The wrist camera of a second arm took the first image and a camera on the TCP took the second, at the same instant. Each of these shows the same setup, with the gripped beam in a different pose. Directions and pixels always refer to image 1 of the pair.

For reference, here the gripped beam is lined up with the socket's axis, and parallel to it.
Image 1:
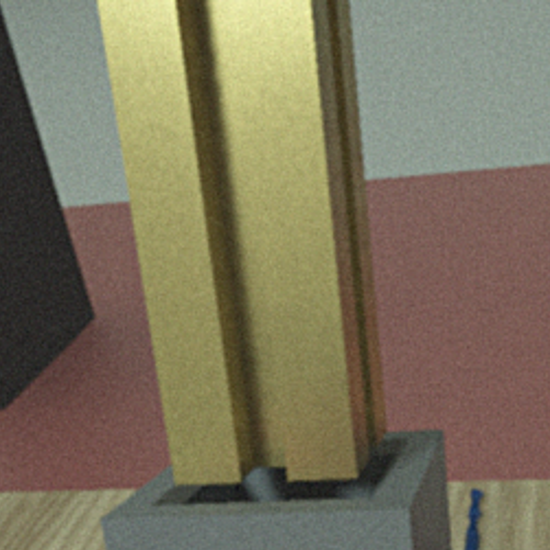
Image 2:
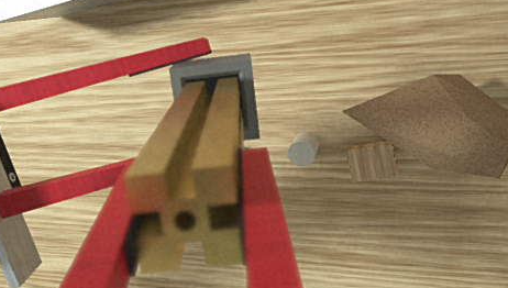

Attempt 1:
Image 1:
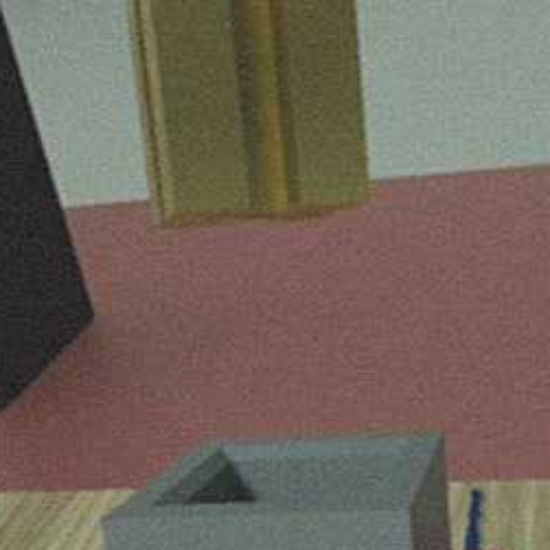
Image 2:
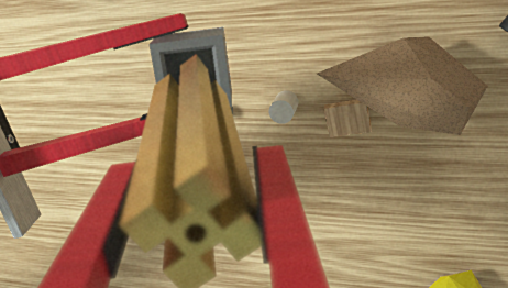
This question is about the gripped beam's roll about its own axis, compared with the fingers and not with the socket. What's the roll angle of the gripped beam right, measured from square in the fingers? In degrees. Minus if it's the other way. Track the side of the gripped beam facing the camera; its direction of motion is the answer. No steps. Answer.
28.5
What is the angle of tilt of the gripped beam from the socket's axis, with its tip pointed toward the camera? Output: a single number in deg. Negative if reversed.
5.3
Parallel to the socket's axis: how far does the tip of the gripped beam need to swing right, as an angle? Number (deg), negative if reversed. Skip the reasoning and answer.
1.2

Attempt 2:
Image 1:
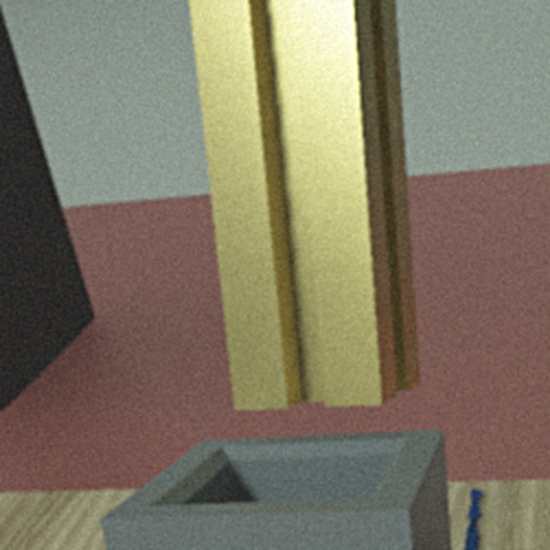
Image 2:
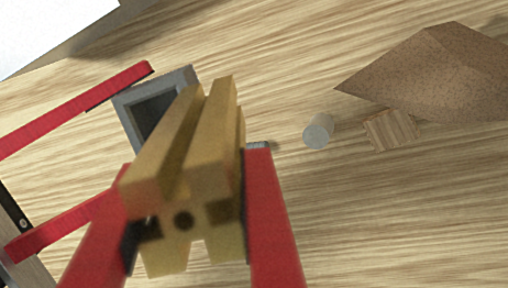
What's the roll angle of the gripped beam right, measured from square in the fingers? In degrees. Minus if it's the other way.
7.9
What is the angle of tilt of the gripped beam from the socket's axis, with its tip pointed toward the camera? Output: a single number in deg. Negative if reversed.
4.5
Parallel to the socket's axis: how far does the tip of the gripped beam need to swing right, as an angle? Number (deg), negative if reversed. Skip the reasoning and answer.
1.1

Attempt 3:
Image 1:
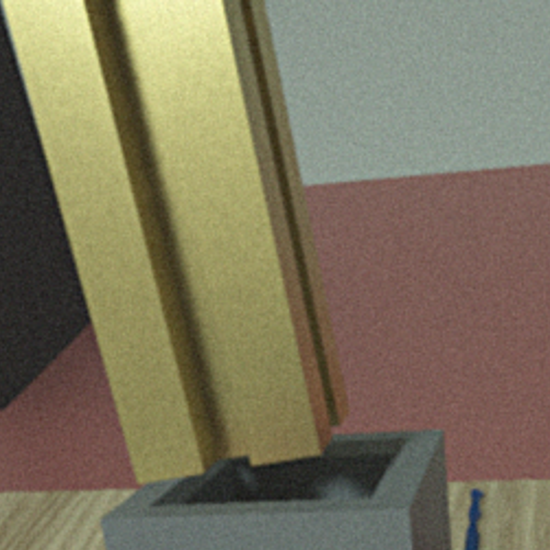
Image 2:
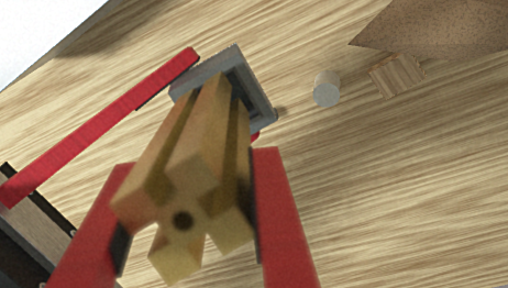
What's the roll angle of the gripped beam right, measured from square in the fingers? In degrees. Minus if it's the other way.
25.3
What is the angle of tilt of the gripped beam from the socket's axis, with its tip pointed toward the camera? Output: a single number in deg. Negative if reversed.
2.0
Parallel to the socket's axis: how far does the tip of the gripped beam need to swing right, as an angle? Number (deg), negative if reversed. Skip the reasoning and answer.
-5.9

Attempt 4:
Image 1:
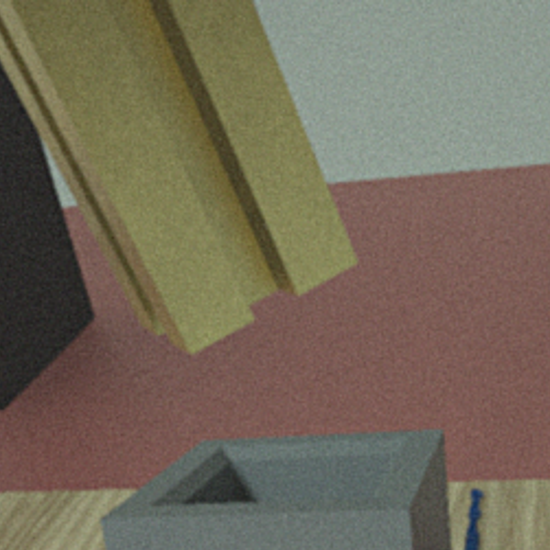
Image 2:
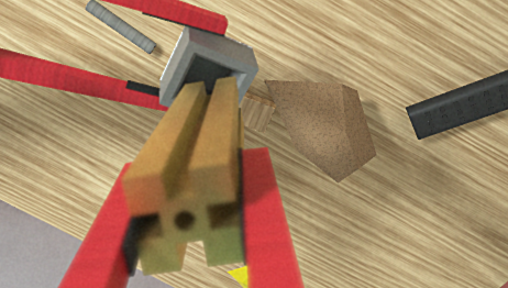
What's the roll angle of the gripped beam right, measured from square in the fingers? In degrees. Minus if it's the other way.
2.4
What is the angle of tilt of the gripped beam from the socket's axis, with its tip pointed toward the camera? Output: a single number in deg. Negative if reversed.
-10.0
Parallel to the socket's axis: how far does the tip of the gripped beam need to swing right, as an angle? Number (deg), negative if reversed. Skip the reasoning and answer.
-17.6
